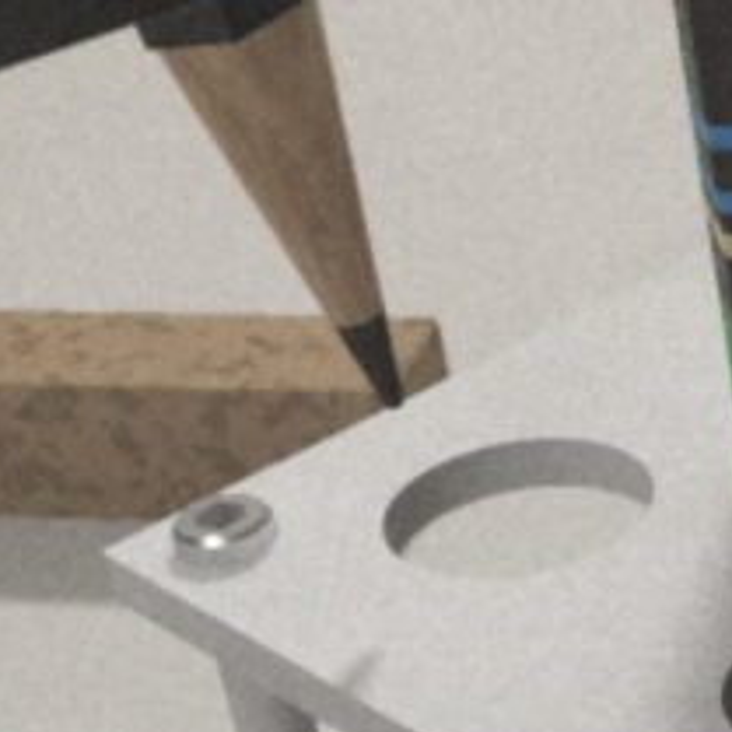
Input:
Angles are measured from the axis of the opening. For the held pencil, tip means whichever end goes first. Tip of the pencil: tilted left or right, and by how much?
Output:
Right by 9°
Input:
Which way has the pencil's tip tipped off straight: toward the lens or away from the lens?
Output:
Away from the lens, by 2°.
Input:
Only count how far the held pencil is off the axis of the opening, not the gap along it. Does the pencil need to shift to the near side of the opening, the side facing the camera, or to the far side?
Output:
far
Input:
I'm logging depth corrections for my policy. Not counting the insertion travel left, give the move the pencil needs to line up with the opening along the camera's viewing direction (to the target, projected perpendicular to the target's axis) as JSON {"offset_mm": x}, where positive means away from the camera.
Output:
{"offset_mm": 3}
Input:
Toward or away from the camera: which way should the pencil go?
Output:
Away from the camera
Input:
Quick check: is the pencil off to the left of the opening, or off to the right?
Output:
It's off to the left.
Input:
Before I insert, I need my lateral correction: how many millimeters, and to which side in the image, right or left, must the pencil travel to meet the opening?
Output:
6 mm, right
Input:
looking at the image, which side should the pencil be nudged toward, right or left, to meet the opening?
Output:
right
